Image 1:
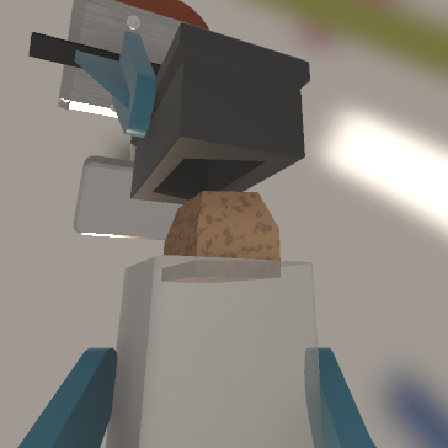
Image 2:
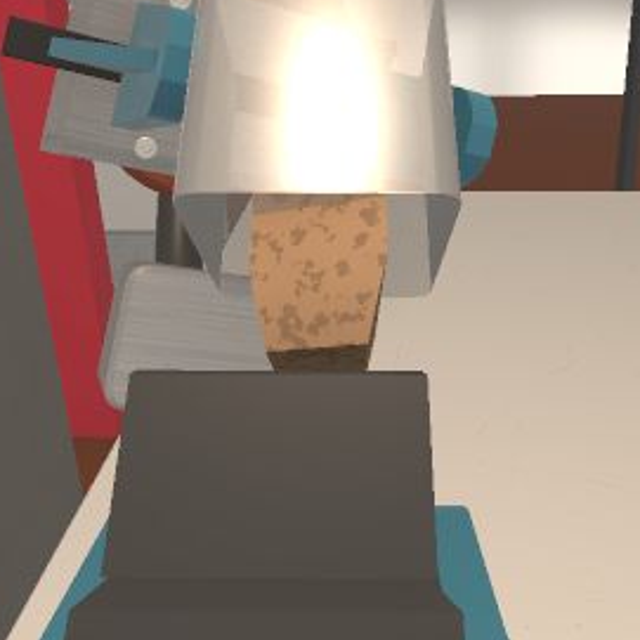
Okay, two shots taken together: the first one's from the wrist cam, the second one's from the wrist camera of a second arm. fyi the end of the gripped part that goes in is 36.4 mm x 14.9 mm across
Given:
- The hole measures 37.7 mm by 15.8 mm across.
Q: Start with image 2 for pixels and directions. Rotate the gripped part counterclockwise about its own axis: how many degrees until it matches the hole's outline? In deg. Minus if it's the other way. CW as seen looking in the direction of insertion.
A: 0
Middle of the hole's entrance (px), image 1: (202, 182)
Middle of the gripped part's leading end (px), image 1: (211, 203)
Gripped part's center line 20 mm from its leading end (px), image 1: (208, 292)
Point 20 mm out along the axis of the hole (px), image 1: (198, 269)
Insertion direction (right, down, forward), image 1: [0.00, -0.93, 0.36]
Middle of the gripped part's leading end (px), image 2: (319, 369)
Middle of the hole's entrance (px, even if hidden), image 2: (296, 411)
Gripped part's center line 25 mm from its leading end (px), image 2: (322, 180)
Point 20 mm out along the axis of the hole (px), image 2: (301, 248)
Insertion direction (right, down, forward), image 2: [-0.01, 0.88, -0.47]
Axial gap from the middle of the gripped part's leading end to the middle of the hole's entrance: 4.7 mm
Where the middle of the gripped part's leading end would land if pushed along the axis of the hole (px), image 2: (318, 411)
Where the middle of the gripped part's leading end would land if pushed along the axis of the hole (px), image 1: (212, 183)
